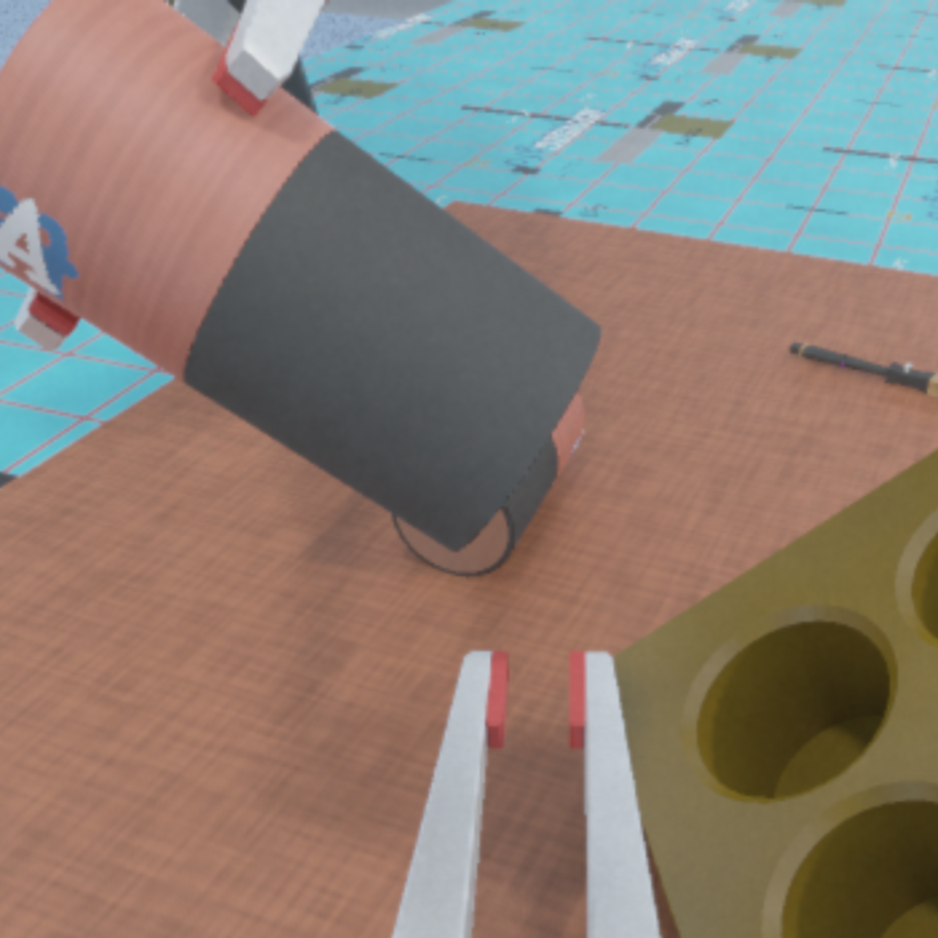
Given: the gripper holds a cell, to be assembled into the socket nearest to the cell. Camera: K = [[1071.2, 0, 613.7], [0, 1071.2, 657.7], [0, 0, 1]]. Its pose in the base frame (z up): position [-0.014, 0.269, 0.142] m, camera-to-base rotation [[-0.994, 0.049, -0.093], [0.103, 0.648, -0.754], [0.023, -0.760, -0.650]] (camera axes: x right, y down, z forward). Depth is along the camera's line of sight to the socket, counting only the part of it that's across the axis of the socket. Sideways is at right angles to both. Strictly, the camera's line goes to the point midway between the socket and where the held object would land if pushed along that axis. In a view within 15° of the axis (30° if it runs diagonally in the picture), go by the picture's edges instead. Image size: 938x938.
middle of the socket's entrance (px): (783, 698)
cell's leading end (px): (525, 440)
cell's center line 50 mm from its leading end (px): (144, 180)
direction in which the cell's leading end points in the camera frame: [0.81, 0.51, 0.31]
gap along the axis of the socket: 65.9 mm
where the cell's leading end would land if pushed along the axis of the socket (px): (755, 720)
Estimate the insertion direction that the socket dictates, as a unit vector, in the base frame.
[-0.55, -0.07, -0.84]
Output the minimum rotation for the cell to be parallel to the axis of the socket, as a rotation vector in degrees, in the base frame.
[-11, -22, 9]
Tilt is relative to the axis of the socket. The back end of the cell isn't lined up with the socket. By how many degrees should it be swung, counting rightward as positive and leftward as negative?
+17°
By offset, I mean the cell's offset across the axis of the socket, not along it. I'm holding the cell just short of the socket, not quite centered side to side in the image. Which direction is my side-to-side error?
Leftward.
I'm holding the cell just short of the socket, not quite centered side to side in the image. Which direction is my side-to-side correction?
Rightward.
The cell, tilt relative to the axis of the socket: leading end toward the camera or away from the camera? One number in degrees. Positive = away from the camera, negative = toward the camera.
-20
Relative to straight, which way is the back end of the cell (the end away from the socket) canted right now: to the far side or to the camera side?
Far side
